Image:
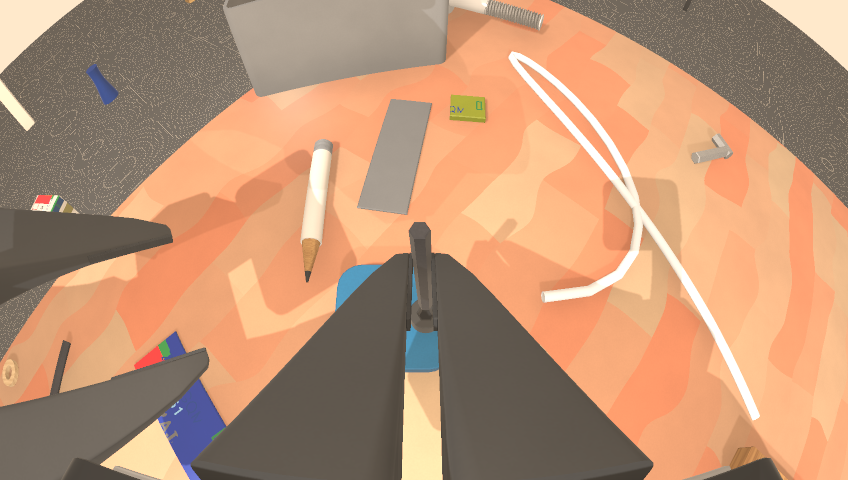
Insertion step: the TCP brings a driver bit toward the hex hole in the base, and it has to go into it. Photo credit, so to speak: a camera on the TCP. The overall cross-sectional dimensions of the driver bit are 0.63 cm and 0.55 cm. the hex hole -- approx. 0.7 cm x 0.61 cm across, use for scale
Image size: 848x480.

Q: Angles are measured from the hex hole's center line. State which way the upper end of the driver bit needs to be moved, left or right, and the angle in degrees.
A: Right, 2 degrees
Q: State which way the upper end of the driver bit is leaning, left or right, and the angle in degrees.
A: Left, 2 degrees
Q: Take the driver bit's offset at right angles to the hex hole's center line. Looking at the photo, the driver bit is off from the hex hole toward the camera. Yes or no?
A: No
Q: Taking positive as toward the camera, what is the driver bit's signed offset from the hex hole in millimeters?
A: -1.6 mm
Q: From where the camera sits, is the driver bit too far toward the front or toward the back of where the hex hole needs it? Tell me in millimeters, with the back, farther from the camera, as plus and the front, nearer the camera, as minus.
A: +1.6 mm
